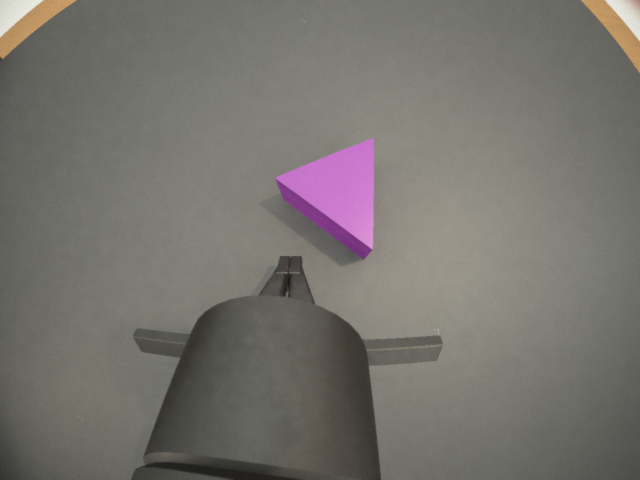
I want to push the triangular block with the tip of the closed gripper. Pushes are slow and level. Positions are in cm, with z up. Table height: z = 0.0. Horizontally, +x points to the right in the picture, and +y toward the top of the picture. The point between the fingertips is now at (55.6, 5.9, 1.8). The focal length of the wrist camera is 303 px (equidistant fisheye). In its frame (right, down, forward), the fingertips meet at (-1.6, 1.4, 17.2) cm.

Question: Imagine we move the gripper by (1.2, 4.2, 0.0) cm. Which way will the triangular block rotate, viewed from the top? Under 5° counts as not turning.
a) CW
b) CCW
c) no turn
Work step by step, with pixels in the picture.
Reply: The push goes from (291, 265) to (312, 196).
In the picture, it goes mostly up.
The center of mass is at (339, 196).
The push's line passes left of the center of mass.
Pushing up, left of the center of mass, turns it clockwise.
Answer: a

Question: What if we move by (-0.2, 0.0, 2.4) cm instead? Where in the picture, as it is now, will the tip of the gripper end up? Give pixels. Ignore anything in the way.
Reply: (282, 259)

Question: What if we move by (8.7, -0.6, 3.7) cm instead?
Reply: (466, 266)
